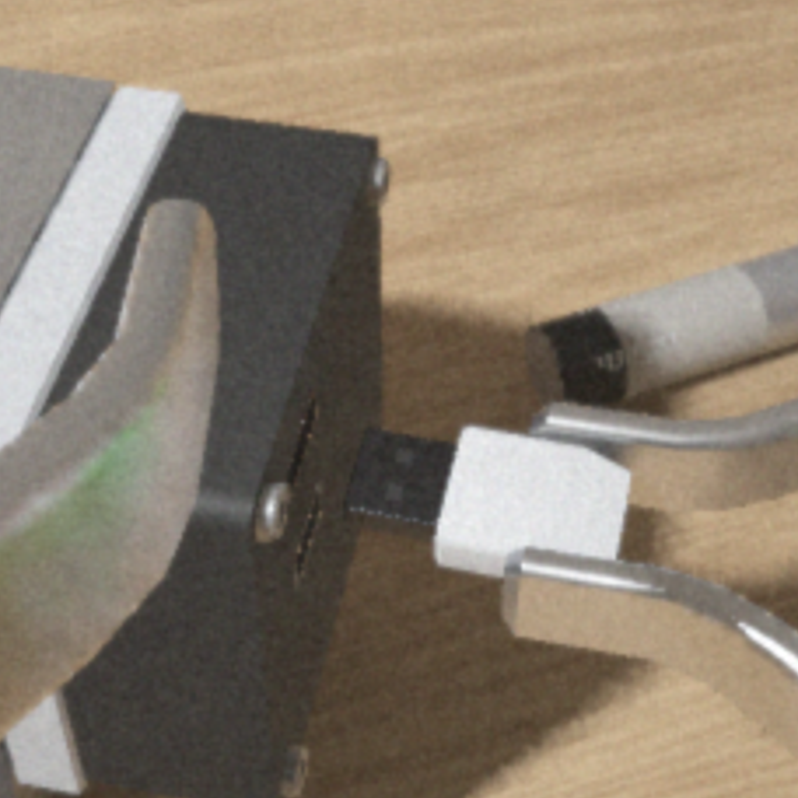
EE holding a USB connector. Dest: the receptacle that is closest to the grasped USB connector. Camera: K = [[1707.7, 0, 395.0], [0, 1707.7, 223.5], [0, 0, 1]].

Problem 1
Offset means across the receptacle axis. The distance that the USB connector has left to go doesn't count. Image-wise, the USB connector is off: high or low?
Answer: Low
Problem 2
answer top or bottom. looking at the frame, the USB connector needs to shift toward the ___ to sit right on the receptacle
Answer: top
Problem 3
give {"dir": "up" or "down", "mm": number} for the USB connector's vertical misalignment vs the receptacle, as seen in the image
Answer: {"dir": "down", "mm": 2.8}
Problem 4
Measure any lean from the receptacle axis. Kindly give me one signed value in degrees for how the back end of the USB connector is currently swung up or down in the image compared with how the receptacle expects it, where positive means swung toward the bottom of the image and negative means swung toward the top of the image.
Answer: +2°
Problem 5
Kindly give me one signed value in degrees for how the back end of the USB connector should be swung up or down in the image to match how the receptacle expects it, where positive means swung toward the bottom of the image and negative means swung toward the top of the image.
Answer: -2°
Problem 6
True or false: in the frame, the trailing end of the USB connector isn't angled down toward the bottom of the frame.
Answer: False
